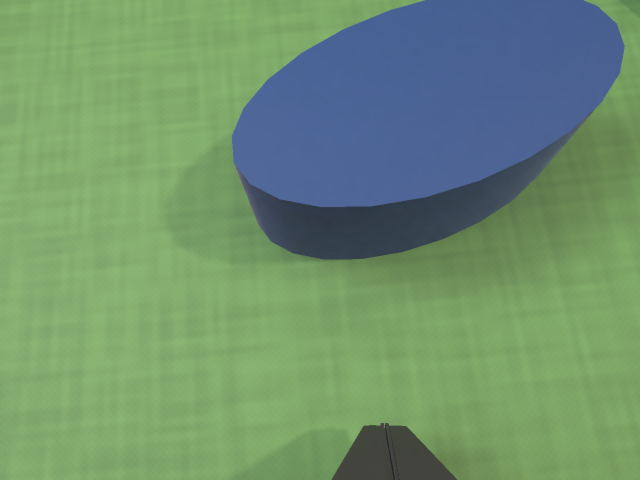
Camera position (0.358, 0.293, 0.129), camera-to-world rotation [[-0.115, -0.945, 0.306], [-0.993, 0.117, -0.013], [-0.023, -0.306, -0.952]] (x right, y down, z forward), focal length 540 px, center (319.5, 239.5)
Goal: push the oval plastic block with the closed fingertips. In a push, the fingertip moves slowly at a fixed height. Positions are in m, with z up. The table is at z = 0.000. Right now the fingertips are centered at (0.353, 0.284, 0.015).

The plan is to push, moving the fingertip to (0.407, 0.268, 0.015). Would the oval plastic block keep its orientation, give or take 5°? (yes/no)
yes

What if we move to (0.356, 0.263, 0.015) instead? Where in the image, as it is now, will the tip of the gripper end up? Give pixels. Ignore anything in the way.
(483, 409)
